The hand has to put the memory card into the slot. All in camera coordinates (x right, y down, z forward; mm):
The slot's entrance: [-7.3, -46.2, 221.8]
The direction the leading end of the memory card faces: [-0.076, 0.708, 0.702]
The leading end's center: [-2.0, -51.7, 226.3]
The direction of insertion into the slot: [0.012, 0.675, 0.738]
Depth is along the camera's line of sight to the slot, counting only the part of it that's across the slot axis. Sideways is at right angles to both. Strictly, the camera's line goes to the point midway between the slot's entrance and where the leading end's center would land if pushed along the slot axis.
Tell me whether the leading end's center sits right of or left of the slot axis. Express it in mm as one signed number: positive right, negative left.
5.5
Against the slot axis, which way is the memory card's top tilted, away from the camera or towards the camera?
Away
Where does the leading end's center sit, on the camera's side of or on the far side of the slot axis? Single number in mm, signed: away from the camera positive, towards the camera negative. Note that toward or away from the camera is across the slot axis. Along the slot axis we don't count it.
6.9
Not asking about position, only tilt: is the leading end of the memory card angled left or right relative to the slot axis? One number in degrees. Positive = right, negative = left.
-5
